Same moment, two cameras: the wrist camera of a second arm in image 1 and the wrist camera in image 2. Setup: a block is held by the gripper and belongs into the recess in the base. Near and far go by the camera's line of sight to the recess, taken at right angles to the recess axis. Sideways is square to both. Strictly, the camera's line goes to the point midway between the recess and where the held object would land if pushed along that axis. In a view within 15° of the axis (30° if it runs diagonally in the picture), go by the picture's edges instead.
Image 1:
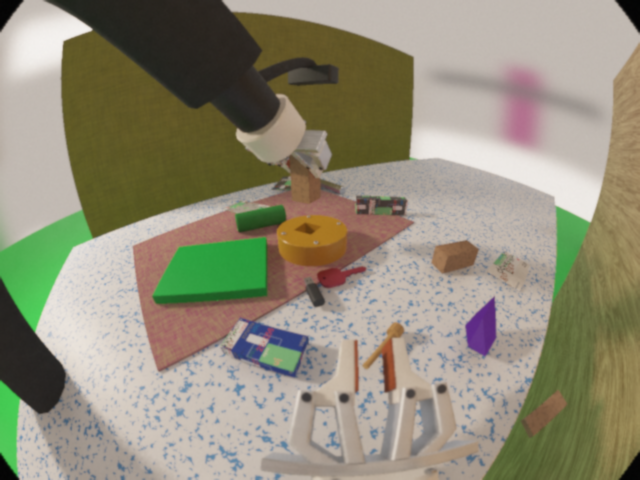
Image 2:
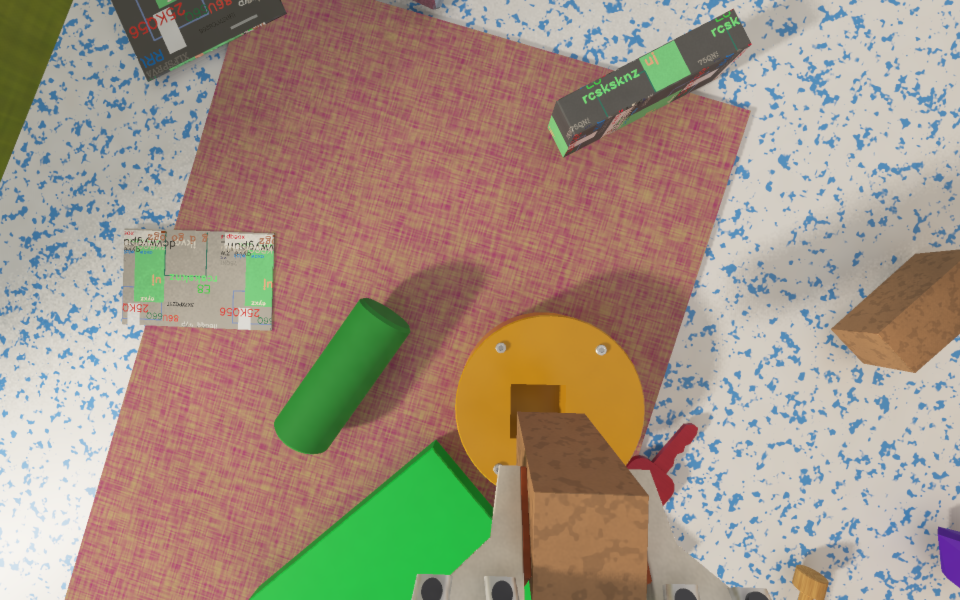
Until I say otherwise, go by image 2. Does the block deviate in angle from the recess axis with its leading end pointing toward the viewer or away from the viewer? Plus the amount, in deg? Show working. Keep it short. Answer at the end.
Leading end at (550, 445)
50 mm back along its center line: (581, 526)
If it were straight, that would be at (581, 527)
The difference has a component of 0.5 px toward the viewer
At about 4.14 px/mm, that's 0.5 / 4.14 = 0.1 mm
Its rear end leans asin(0.1 / 50) = 0° that way
=> 0 degrees
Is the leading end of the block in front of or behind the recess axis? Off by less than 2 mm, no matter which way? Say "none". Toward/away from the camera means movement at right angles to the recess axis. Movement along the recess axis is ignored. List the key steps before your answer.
Image 2: leading end at (550, 445), recess at (537, 411)
Image 1: leading end at (306, 199), recess at (307, 228)
Let g be the gap along the axis, d the offset away from image 2's camera, and s the offset to the right in image 2
s ≈ -0.3 mm
In image 2 it looks 12.7 mm out along the axis: 0.31 g + 0.95 d = 12.7
In image 1 it looks 35.2 mm out along the axis: 0.89 g - 0.44 d - 0.1 s = 35.2
Solving: g = 39.7 mm, d = 0.4 mm
=> none
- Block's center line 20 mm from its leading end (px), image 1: (305, 183)
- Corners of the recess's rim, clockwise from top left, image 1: (293, 230), (305, 222), (321, 226), (311, 234)
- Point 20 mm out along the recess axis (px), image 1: (307, 213)
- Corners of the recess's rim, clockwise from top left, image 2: (510, 383), (566, 385), (565, 440), (509, 438)
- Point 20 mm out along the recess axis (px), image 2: (543, 426)
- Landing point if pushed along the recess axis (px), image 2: (537, 413)
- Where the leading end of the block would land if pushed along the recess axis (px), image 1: (307, 228)
